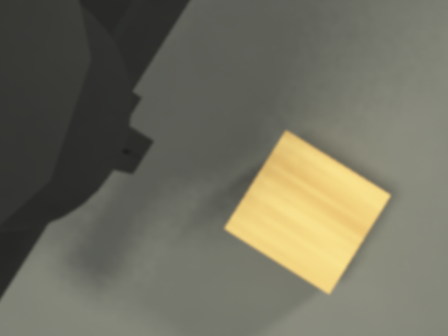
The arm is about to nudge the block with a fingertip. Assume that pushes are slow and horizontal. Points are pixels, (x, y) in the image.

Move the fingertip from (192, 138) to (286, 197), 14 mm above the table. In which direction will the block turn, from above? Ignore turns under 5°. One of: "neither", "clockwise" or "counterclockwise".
neither
